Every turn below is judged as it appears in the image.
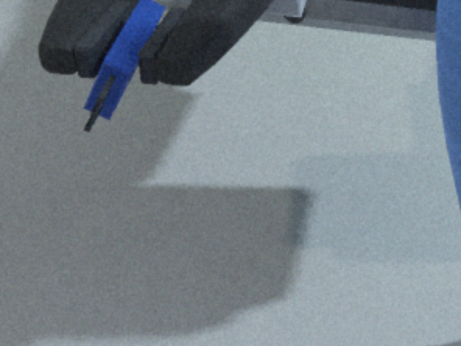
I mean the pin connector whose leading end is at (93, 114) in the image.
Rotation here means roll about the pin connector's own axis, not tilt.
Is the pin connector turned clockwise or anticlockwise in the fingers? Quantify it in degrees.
26 deg clockwise
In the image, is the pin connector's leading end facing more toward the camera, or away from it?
Toward
